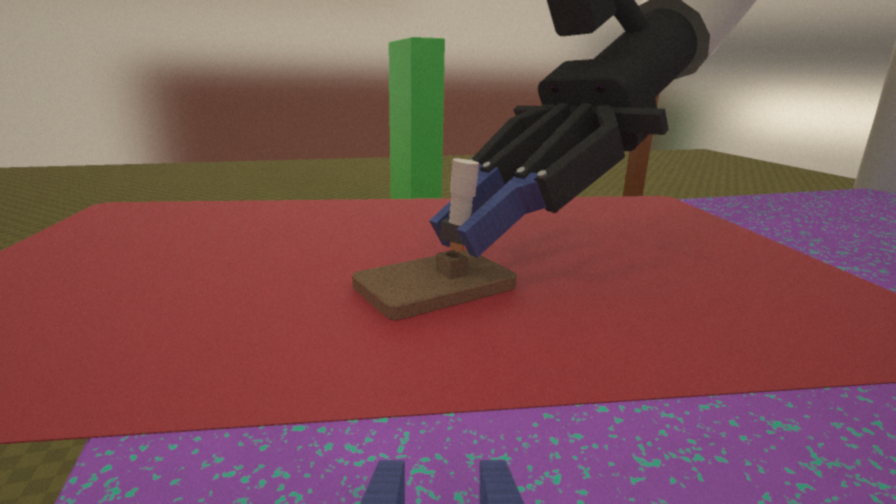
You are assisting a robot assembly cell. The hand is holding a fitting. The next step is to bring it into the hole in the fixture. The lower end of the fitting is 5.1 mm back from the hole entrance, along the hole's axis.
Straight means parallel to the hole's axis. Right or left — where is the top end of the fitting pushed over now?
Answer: It is pushed over to the right.
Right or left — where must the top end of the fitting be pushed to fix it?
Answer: It must be pushed to the left.
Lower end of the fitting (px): (456, 249)
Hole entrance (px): (452, 255)
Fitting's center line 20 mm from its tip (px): (460, 215)
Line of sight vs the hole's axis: 70 deg
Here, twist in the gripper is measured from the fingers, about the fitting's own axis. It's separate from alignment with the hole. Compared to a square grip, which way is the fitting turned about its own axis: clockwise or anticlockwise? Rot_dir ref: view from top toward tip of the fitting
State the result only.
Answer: Anticlockwise
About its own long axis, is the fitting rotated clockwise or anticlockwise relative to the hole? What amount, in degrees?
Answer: Hard to tell from this view: probably between 22 deg anticlockwise and 58 deg anticlockwise. I'd look again from closer, or from another side.
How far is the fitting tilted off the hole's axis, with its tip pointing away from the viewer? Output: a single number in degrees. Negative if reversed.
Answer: 5
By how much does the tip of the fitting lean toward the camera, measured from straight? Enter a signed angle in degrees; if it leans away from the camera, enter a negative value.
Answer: -5°
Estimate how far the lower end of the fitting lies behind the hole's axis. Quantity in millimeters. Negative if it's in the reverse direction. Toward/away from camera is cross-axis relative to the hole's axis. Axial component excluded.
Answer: -4.1
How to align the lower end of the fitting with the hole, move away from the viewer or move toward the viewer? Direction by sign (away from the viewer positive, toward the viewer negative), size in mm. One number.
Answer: 4.1
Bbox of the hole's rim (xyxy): [444, 252, 460, 258]
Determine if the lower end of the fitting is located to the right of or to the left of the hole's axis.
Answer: Right
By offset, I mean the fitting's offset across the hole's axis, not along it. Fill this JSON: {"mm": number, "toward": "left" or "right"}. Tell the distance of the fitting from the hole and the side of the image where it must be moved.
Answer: {"mm": 2.4, "toward": "left"}
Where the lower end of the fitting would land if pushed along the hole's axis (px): (456, 257)
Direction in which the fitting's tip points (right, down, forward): [-0.08, 0.90, 0.42]
